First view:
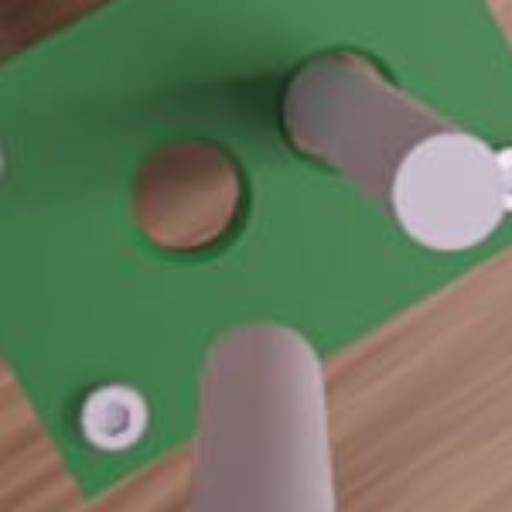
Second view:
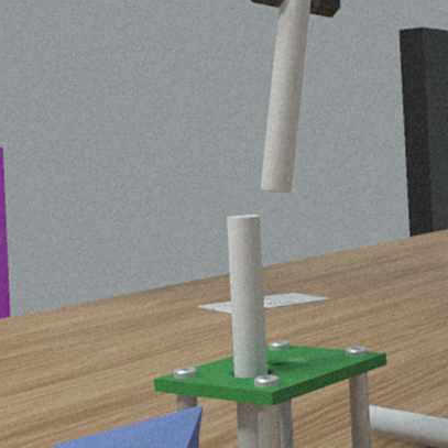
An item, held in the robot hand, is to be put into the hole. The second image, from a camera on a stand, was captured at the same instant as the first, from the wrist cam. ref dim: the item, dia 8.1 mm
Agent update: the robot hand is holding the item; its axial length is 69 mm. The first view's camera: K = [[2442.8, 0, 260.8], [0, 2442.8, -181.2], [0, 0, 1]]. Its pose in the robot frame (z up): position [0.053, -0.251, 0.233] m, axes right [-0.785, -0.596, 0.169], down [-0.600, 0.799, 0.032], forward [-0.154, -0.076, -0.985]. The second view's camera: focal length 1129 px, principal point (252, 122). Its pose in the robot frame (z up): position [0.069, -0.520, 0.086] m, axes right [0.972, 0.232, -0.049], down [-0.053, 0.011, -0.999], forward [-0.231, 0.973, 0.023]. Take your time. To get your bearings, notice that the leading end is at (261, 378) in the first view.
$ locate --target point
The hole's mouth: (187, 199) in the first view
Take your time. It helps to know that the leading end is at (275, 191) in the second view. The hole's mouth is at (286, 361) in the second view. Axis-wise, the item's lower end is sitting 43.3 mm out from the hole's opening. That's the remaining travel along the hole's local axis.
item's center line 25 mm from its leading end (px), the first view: (261, 496)
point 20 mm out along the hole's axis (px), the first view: (224, 248)
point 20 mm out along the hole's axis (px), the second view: (282, 283)
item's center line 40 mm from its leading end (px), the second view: (291, 40)
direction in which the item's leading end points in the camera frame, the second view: [-0.10, 0.99, -0.09]
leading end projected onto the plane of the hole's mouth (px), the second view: (284, 358)
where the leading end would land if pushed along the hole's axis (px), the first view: (174, 245)
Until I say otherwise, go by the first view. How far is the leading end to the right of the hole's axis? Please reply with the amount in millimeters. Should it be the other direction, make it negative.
-1.1
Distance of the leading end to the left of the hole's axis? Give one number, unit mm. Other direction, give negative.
+1.1
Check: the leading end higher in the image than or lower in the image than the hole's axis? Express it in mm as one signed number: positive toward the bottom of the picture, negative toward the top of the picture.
+3.9
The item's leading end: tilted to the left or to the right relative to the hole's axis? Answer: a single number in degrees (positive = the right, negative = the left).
+9.7
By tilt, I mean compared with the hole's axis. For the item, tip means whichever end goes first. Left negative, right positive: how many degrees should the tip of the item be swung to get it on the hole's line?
-9.7°
